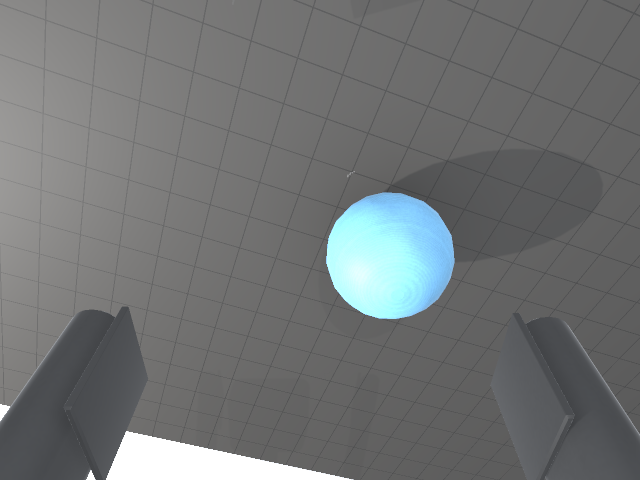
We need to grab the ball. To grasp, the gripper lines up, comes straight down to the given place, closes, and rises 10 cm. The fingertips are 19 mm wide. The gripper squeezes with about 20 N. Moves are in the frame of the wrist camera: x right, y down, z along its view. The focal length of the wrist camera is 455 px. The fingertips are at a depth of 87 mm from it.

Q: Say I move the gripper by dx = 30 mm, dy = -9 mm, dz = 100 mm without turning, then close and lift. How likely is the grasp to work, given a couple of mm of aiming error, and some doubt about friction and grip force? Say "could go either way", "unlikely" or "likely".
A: could go either way

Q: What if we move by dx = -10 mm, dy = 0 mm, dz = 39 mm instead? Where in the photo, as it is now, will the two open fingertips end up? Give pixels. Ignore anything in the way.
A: [159, 312] and [409, 316]
